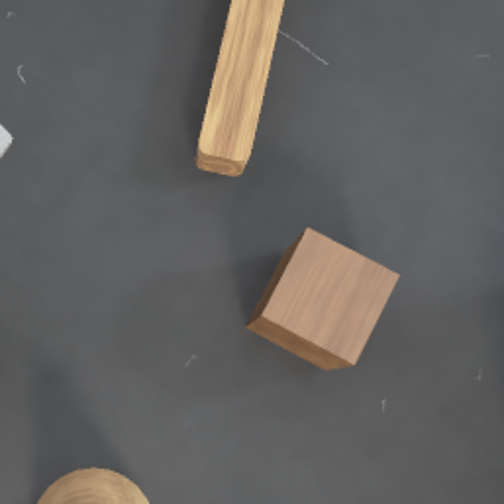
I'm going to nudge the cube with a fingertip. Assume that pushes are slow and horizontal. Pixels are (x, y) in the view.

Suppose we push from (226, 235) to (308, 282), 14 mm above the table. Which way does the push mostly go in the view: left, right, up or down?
right

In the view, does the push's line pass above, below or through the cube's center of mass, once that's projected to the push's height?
Above it

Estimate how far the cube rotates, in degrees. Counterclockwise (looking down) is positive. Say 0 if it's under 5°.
-12
